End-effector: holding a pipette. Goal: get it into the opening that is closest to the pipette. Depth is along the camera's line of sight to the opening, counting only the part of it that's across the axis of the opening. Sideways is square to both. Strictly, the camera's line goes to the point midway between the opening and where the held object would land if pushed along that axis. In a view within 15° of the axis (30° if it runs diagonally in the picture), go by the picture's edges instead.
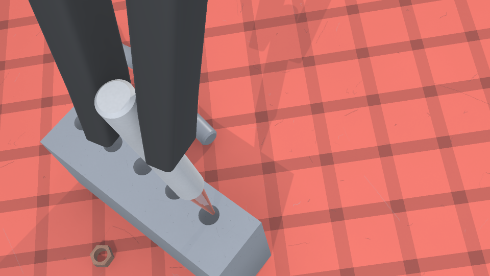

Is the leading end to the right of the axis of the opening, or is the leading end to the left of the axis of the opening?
right

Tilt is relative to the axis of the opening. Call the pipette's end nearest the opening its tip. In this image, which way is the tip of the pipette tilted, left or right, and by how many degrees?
Right, 5 degrees

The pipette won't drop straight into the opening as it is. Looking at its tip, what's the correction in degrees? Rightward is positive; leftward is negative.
-5°

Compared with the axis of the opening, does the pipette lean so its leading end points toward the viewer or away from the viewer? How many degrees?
away, 1 degree

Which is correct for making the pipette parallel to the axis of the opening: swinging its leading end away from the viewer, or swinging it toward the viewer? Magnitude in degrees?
toward, 1 degree

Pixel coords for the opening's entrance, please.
[208, 214]

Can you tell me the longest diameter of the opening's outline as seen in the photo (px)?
22 px

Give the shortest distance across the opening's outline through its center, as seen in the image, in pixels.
20 px

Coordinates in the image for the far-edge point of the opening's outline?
[204, 206]

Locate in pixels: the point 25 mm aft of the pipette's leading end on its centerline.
[197, 194]

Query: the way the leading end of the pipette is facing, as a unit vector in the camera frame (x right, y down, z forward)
[0.18, 0.37, 0.91]

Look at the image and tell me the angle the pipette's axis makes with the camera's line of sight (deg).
20 degrees

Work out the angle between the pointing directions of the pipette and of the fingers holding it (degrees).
21 degrees

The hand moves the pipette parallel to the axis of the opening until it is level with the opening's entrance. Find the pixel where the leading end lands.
[213, 213]
